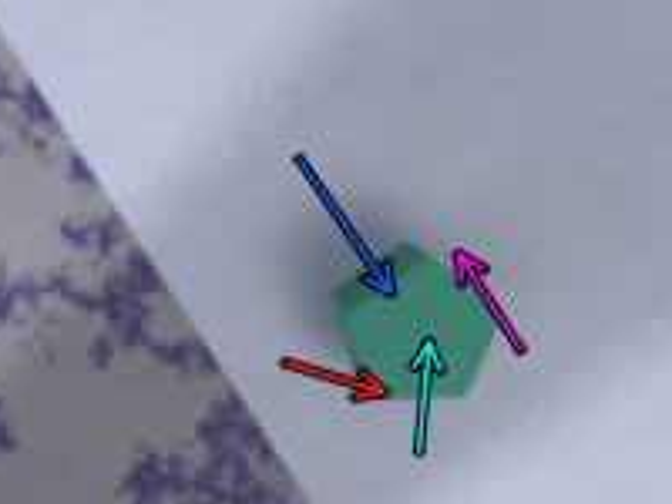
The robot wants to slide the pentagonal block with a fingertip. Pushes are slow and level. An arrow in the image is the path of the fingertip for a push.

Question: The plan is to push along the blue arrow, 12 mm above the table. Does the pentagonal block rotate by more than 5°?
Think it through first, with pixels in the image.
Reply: The push goes from (299, 158) to (390, 292).
In the image, it goes mostly down.
The center of mass is at (411, 325).
The push's line passes through the center of mass.
Pushing down, through the center of mass, slides it with almost no turn.
Answer: No.
